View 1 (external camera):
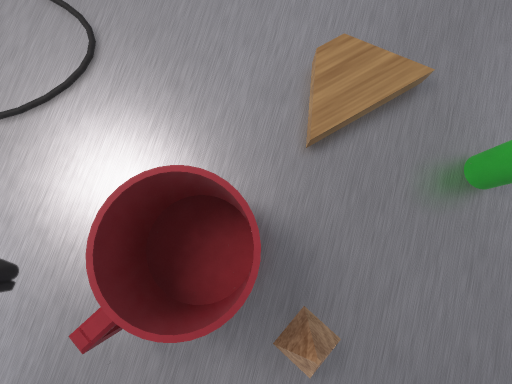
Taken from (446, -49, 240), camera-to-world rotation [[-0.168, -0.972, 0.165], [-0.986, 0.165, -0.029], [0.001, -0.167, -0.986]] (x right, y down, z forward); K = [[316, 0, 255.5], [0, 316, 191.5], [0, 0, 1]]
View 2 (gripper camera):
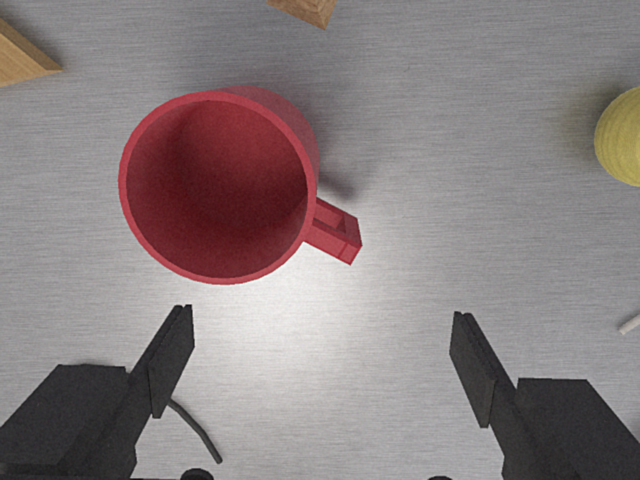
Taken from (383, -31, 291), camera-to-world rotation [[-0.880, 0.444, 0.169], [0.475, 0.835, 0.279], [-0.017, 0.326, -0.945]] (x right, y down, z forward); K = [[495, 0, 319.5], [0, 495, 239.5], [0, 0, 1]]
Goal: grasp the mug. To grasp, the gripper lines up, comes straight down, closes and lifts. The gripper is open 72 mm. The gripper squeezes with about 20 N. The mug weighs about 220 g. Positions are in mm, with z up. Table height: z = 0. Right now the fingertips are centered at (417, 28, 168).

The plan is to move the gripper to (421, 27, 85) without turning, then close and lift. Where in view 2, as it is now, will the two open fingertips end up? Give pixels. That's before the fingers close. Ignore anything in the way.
(232, 234) and (396, 238)

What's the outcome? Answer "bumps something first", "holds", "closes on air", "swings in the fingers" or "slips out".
closes on air
